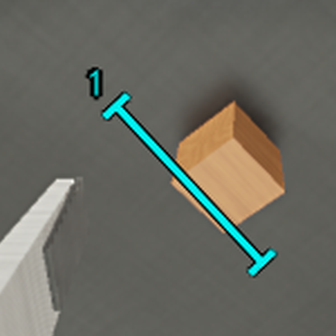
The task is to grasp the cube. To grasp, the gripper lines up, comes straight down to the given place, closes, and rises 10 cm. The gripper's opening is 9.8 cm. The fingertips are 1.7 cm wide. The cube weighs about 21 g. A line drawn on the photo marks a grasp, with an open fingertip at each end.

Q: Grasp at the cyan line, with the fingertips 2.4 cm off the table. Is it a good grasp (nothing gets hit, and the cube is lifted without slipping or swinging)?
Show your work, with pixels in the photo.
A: Open fingertips: [116, 106] and [262, 262]
Way in: clear.
The fingers overlap it by 0.8 cm from their tips.
Width at the pads: 3.2 cm
Once gripped, the pads press on it head-on.
Weight: about 21 g
Center of mass: [229, 166], 1.3 cm horizontally from the middle of where it's gripped
The pads can hold that.
Answer: Yes.
